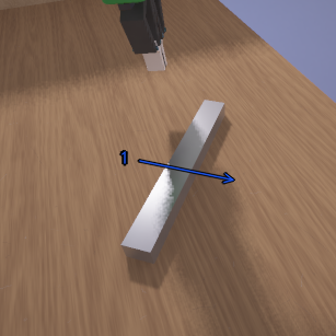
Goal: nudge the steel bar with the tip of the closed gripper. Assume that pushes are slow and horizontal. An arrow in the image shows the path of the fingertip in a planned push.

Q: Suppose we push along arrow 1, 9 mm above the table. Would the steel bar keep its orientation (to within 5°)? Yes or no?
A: No
